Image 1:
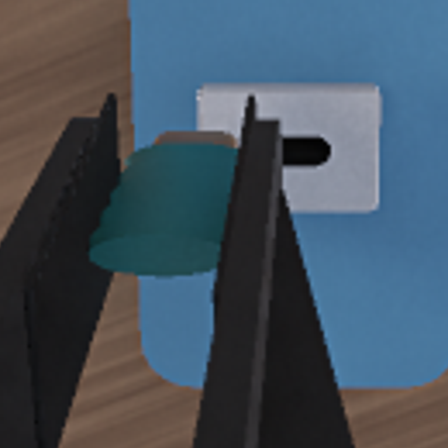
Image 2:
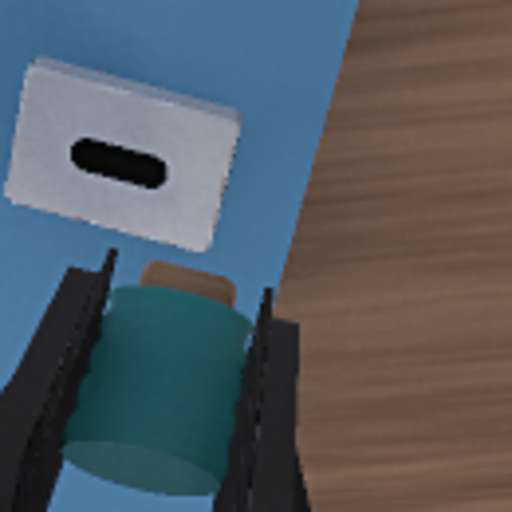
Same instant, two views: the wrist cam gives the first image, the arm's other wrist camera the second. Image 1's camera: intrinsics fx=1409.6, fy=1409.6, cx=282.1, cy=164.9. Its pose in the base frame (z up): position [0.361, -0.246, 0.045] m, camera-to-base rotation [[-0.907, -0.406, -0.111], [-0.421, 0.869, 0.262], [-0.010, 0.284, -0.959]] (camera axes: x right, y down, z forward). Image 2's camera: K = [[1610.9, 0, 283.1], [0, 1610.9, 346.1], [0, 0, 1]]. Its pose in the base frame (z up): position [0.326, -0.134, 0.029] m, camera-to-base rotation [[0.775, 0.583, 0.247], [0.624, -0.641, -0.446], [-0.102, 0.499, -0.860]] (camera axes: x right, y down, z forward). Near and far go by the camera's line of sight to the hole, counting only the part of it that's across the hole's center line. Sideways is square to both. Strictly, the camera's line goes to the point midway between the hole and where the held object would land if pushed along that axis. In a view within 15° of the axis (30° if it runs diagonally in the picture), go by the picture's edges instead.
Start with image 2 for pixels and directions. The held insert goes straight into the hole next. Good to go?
No. Swing the held insert's back end 2° to the far side, pivoting on its tip. Move the held insert 11 mm left and 3 mm to the near side. Then guide it straight in.
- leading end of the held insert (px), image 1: [196, 143]
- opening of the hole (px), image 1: [288, 151]
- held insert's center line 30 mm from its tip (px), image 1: [163, 244]
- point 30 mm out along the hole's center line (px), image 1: [287, 235]
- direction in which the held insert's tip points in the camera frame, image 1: [0.04, -0.32, 0.95]
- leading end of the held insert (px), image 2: [189, 281]
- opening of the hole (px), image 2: [119, 163]
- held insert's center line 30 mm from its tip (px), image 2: [146, 450]
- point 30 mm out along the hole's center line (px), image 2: [51, 307]
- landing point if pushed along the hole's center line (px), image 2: [207, 226]
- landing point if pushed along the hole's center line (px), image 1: [203, 116]
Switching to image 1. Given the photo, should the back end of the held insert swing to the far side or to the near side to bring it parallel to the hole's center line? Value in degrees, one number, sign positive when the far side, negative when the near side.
-2
